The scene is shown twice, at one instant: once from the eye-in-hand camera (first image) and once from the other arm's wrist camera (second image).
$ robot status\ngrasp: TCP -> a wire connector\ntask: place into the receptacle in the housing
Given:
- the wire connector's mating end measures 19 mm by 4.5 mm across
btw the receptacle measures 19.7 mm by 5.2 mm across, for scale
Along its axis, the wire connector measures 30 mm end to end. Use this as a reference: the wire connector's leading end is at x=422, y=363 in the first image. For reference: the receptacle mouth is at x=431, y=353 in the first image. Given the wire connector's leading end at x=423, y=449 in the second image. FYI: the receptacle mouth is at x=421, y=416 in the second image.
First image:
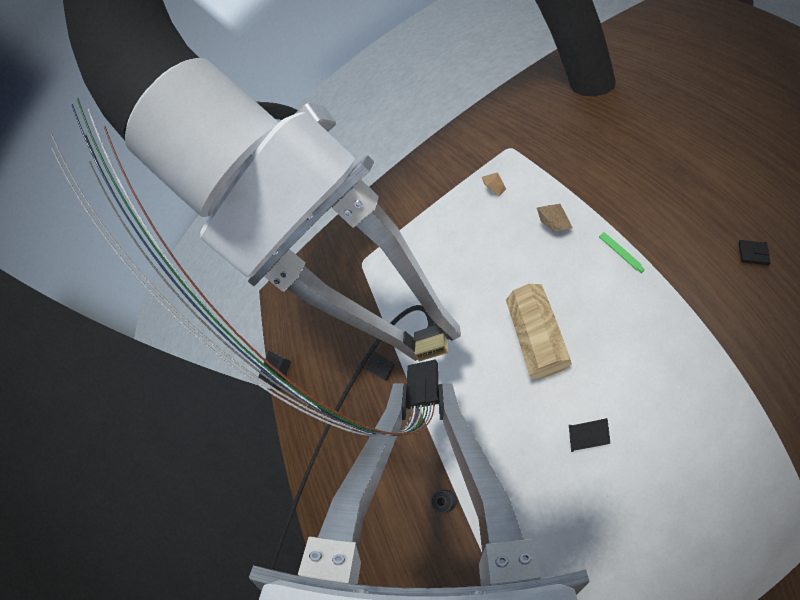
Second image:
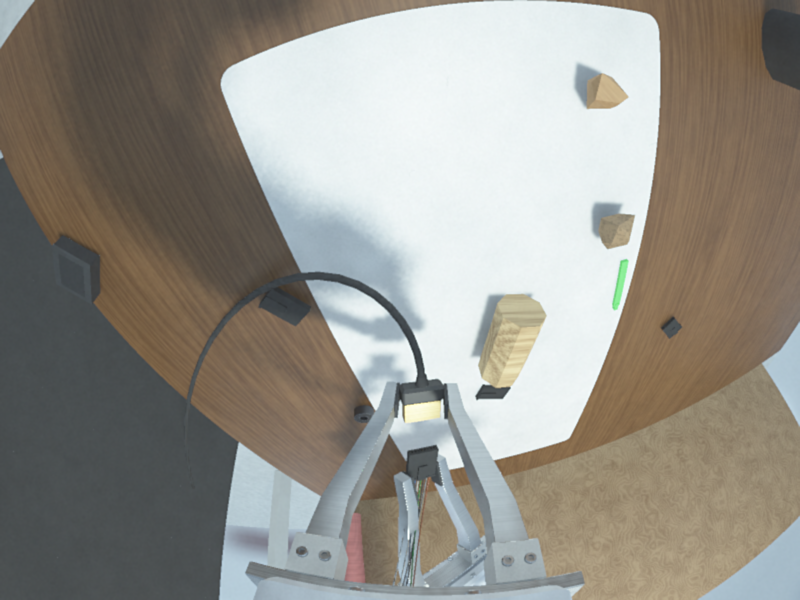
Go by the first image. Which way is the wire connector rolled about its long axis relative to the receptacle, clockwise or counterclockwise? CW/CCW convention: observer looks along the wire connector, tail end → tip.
Clockwise
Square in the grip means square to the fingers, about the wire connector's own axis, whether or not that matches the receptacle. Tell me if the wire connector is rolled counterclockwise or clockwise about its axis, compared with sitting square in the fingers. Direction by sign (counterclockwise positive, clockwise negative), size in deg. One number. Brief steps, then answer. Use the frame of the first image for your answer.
Across its tip, its midline runs from x=408, y=366 to x=436, y=360
Square in the fingers, that would run from x=407, y=363 to x=437, y=363
So it's rolled about 21° counterclockwise
So: 21
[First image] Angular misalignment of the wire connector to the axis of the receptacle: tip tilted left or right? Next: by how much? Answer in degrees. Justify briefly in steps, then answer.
Tip at x=422, y=363
20 mm back along its center line: x=422, y=390
If it were straight, that would be at x=421, y=388
The difference has a component of 1.1 px right
At about 1.68 px/mm, that's 1.1 / 1.68 = 0.7 mm
Its tail end leans asin(0.7 / 20) = 2° that way, so its tip points left
So: 2 deg left
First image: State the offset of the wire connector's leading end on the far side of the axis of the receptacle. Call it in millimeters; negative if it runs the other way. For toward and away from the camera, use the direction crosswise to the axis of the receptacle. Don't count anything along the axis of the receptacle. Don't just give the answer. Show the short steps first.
The first image: tip at x=422, y=363, receptacle at x=431, y=353
The second image: tip at x=423, y=449, receptacle at x=421, y=416
Let g be the gap along the axis, d the offset away from the first image's camera, and s the offset to the right in the first image
s ≈ -5.6 mm
In the first image it looks 6.4 mm out along the axis: 0.72 g + 0.7 d + 0.01 s = 6.4
In the second image it looks 21.0 mm out along the axis: 0.78 g - 0.48 d - 0.4 s = 21.0
Solving: g = 18.2 mm, d = -9.5 mm
So: -9.5
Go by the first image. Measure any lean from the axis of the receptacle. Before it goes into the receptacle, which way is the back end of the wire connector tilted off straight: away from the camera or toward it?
The back end is tilted 7° away from the camera.
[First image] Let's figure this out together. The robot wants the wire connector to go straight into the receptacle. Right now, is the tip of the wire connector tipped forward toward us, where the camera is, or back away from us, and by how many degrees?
Forward toward us, 7 degrees.
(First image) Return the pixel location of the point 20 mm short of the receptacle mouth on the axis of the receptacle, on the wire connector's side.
x=431, y=375
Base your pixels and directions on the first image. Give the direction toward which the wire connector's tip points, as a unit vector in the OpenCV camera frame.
[0.04, -0.70, 0.72]
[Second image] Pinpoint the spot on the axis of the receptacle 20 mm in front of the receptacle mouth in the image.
x=420, y=440
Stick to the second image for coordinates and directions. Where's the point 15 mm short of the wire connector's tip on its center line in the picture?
x=421, y=464
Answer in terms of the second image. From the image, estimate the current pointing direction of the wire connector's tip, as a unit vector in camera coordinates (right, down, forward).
[0.03, -0.90, -0.43]
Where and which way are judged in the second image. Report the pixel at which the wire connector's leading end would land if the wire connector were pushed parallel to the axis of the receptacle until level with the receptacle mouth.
x=423, y=427
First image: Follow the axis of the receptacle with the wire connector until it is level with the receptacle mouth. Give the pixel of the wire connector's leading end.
x=423, y=343
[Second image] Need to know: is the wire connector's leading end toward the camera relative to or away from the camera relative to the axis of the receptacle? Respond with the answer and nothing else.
Toward
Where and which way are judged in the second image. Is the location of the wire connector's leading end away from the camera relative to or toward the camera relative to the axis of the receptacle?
Toward
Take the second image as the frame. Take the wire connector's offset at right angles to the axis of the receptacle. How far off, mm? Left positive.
-1.7 mm
